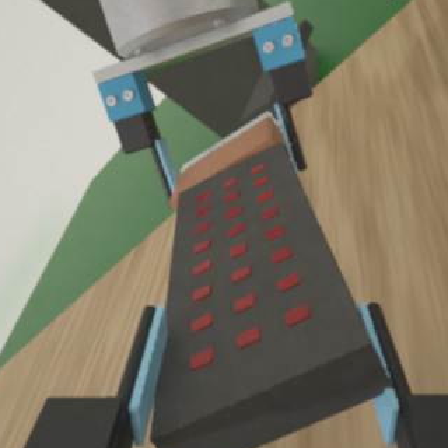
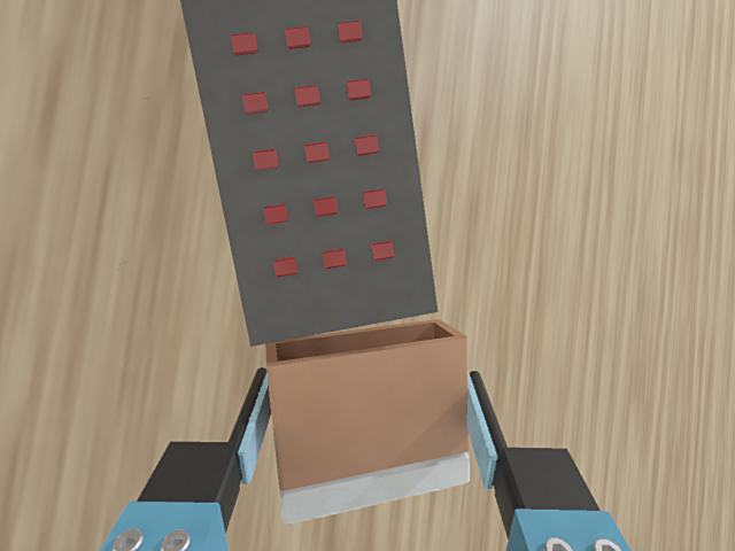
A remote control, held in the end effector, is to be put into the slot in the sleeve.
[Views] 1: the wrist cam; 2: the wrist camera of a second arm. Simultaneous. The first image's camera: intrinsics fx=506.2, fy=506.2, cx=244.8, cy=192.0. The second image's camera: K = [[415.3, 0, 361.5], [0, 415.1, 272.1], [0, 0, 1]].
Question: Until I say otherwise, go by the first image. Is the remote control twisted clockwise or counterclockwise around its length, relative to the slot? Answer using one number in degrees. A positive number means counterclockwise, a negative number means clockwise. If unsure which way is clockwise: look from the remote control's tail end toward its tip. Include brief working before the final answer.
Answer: Across its tip, its midline runs from [186, 205] to [287, 154]
Matched to the slot, that would run from [190, 210] to [284, 149]
So it's rolled about 7° clockwise
Answer: -7
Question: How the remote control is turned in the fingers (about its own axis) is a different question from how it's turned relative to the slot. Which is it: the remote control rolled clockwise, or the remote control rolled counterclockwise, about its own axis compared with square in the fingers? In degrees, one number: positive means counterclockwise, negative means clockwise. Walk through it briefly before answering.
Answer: Across its tip, its midline runs from [186, 205] to [287, 154]
Square in the fingers, that would run from [179, 183] to [292, 177]
So it's rolled about 26° counterclockwise
Answer: 26
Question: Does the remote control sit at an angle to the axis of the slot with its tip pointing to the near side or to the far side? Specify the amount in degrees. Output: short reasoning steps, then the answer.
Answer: Tip at [236, 180]
50 mm back along its center line: [245, 242]
If it were straight, that would be at [230, 244]
The difference has a component of 3.4 px to the near side
At about 2.84 px/mm, that's 3.4 / 2.84 = 1.2 mm
Its tail end leans asin(1.2 / 50) = 1° that way, so its tip points to the far side
Answer: far side, 1°
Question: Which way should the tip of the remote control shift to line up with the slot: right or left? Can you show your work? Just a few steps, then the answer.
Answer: Tip at [236, 180], slot at [231, 188]
Gap along the axis ≈ 6.6 mm
Pushed straight in, it lands at [237, 174]
Its miss has a component of 4.3 px right
Scale that way ≈ 2.43 px/mm
Offset = 4.3 / 2.43 = 1.8 mm
Answer: left
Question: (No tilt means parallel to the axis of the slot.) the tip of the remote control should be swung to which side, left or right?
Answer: right
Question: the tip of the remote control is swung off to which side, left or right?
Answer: left
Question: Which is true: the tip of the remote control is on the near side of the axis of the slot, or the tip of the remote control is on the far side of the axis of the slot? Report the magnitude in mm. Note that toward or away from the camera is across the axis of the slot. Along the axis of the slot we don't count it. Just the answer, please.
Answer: near side, 6.8 mm
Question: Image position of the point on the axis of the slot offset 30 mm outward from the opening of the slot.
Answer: [227, 222]
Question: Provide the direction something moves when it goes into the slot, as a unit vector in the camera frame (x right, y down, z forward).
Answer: [0.02, -0.41, 0.91]
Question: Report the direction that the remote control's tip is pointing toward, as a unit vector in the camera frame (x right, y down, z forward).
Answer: [-0.07, -0.40, 0.91]
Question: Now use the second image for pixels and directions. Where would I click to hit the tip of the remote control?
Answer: [344, 322]
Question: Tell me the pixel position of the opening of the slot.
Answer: [364, 339]
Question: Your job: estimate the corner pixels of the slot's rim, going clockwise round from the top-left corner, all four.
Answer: [275, 343], [434, 322], [455, 336], [277, 361]
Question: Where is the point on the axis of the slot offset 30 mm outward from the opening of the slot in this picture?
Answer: [357, 227]
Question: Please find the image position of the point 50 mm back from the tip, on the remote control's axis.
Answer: [310, 117]
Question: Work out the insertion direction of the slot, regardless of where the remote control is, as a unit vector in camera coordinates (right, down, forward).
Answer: [0.06, 0.98, 0.17]
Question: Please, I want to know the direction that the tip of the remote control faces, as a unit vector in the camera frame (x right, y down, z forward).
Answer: [0.15, 0.98, 0.15]
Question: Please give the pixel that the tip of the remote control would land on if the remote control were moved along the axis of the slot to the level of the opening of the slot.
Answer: [346, 347]
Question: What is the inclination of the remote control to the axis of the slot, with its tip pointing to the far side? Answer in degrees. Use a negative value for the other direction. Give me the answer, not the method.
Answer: -1
